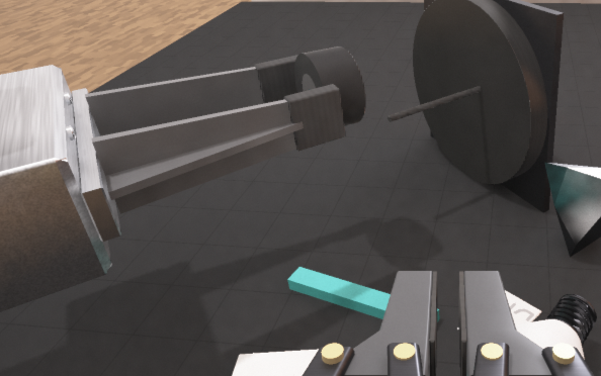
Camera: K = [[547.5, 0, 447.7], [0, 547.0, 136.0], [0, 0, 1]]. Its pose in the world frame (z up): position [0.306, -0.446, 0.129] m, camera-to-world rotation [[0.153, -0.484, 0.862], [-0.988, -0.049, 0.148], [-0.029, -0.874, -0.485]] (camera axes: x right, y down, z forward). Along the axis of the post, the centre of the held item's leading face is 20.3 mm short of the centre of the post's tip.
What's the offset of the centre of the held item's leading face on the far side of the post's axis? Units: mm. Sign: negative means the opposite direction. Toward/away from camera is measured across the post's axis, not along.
-13.0

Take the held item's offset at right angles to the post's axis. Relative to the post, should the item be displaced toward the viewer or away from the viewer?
Away from the viewer

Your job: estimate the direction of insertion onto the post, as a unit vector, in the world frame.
[0.70, -0.71, 0.00]

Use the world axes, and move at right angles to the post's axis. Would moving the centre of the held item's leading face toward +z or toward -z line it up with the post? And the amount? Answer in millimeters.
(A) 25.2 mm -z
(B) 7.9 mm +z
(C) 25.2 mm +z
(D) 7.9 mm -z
A

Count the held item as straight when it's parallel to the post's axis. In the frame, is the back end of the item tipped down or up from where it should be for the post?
up

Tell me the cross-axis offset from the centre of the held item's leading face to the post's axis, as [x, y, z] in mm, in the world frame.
[1.1, 1.1, -25.2]

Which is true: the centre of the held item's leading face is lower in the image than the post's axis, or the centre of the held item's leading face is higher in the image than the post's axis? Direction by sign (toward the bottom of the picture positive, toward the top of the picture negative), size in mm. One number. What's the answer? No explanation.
-21.7

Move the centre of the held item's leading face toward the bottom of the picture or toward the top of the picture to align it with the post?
Down

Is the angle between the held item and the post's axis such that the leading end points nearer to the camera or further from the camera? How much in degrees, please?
Further, 0.9 degrees

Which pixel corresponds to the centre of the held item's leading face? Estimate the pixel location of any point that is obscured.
(348, 84)

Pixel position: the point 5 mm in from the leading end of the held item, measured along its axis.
(338, 87)

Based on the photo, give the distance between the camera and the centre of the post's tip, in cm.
28.2 cm

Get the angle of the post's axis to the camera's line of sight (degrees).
65.4 degrees

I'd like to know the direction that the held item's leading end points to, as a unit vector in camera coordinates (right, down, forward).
[0.82, -0.26, 0.51]

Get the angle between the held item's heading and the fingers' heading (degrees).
3.5 degrees

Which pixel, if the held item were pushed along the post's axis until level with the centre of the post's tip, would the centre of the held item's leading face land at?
(386, 74)
